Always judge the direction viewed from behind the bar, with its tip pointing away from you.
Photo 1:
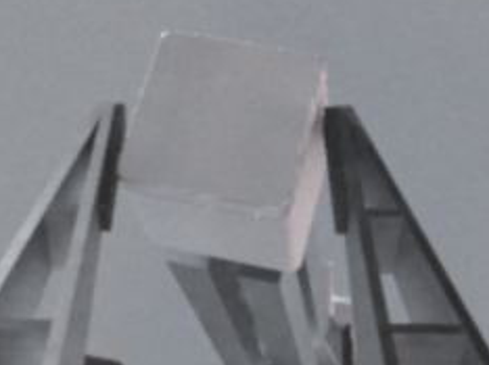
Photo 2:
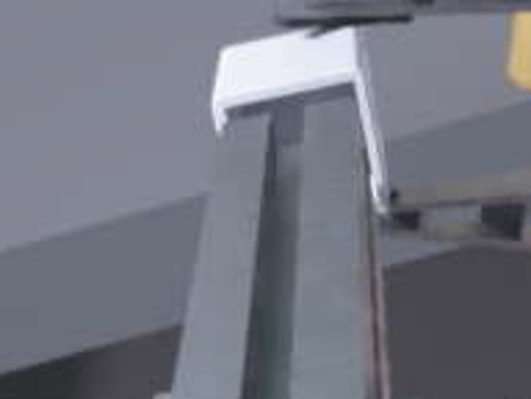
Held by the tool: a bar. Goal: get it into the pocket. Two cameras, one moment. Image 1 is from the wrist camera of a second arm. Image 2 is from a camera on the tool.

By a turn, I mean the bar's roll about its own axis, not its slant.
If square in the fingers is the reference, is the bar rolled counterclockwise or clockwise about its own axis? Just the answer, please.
Counterclockwise
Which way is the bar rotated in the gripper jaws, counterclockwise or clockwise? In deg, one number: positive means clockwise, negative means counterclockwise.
-14
